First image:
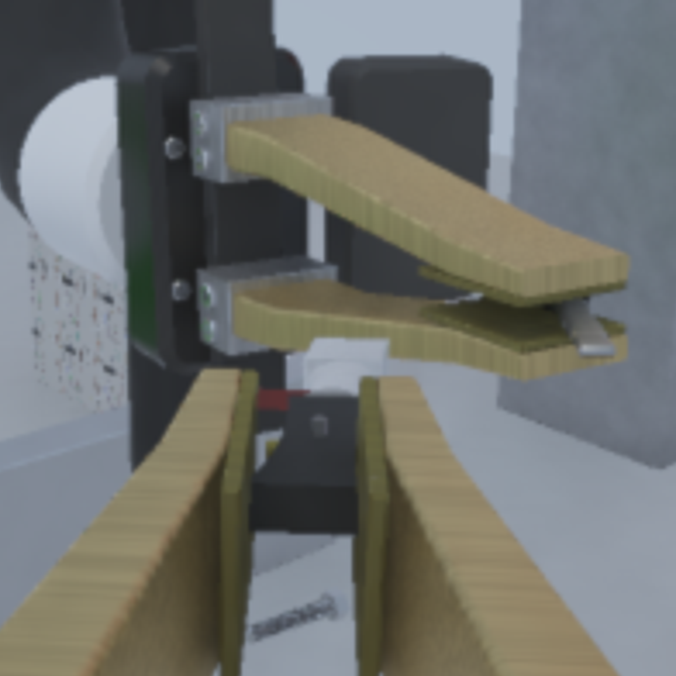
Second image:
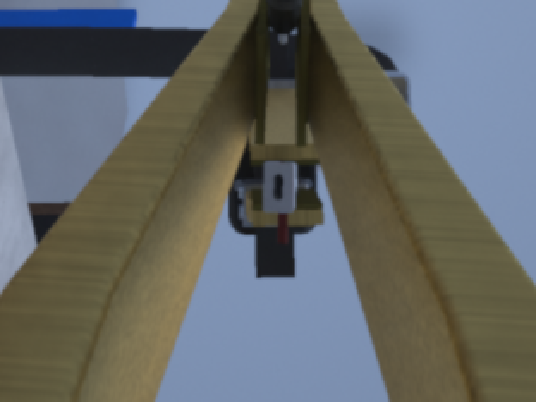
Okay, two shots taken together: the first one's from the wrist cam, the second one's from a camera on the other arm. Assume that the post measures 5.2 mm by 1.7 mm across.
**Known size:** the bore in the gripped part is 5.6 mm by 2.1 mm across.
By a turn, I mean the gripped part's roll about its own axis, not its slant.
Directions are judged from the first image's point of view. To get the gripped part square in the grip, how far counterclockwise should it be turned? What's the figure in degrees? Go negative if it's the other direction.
-3
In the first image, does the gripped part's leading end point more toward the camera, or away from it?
away
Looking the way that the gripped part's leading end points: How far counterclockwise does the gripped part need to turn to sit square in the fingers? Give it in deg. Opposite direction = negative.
-3
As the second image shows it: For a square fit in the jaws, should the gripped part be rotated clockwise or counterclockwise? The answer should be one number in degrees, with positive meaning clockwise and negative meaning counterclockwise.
-3
